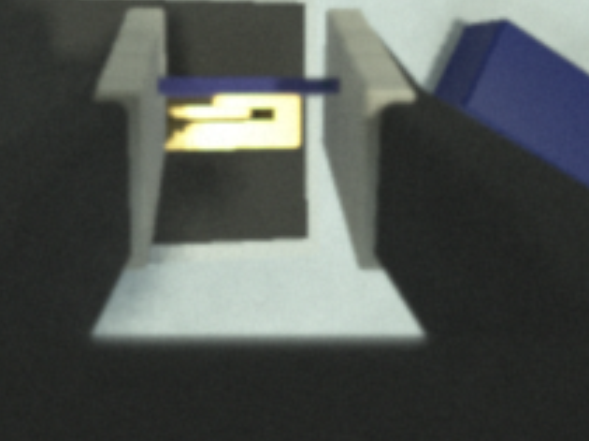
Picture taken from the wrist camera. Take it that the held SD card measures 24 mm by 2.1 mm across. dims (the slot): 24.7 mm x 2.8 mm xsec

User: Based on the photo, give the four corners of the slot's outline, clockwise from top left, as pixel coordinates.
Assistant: (161, 108), (275, 108), (275, 121), (161, 122)

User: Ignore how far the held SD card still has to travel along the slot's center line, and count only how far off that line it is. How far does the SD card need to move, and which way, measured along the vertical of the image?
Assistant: 5 mm toward the bottom

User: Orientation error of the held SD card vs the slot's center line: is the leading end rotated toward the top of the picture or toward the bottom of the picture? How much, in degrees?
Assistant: down, 1 degree

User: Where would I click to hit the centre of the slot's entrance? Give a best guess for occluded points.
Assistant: (219, 115)

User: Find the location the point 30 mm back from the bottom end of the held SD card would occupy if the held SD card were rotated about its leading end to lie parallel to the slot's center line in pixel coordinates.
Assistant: (304, 91)

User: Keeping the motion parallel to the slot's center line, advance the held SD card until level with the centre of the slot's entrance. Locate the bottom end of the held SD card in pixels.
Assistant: (197, 90)

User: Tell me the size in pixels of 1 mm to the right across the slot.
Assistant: 4.6

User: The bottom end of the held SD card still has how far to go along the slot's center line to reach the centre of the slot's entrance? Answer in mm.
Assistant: Hard to tell when looking along the axis: about 21 to 39 mm. A look from the side would settle it.

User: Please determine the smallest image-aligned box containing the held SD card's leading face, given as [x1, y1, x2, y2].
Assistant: [170, 84, 312, 97]

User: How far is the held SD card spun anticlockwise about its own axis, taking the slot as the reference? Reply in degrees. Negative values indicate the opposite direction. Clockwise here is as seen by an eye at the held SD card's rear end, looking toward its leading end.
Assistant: 0

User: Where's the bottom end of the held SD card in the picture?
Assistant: (241, 90)

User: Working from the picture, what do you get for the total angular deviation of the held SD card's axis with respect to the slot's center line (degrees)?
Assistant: 15 degrees
